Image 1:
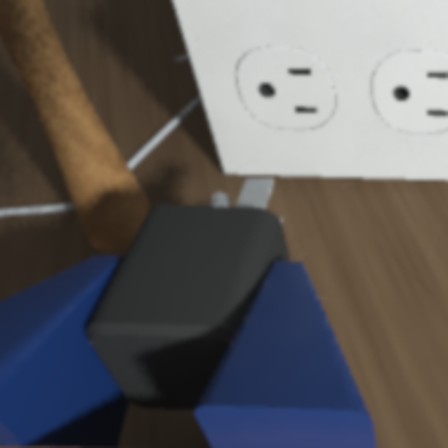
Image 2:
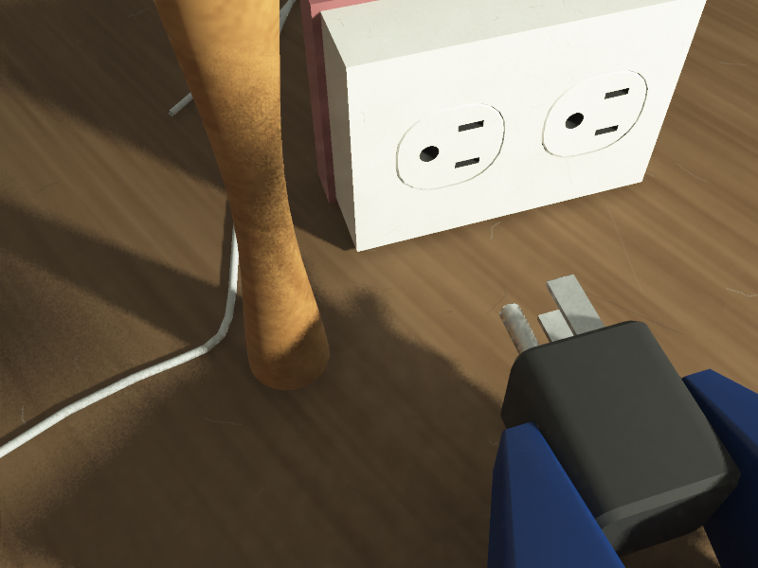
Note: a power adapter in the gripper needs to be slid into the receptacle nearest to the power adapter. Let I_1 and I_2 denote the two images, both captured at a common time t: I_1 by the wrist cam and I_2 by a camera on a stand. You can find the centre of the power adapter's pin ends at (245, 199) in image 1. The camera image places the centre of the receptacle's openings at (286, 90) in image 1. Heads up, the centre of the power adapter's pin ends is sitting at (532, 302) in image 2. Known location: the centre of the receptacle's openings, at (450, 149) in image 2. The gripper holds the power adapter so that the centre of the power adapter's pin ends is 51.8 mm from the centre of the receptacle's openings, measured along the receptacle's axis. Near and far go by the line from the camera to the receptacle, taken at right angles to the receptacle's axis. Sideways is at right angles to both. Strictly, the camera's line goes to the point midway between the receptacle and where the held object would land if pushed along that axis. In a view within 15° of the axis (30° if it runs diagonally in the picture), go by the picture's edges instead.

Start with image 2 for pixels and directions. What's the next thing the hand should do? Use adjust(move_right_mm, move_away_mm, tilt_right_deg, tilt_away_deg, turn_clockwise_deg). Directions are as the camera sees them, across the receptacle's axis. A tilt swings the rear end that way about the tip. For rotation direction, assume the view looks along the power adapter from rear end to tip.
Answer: adjust(0.0, 0.0, 0, 0, 0)
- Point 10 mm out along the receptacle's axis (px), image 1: (279, 108)
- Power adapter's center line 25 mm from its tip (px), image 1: (218, 271)
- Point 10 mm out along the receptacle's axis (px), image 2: (464, 174)
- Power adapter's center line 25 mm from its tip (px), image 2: (584, 397)
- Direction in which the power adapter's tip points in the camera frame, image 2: [-0.30, -0.75, 0.59]
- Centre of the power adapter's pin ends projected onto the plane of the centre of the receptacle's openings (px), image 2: (450, 149)
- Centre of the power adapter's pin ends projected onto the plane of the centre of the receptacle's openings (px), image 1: (286, 90)
